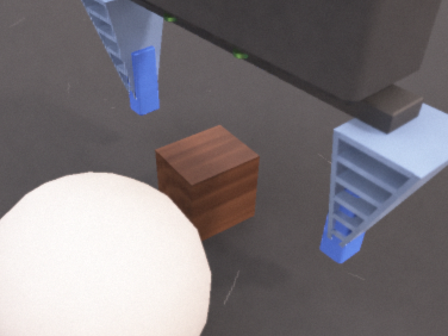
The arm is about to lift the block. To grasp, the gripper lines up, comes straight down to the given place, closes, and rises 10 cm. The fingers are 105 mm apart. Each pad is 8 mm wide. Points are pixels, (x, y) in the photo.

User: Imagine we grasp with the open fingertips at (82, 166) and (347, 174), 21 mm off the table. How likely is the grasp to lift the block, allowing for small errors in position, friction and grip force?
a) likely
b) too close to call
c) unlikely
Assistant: a
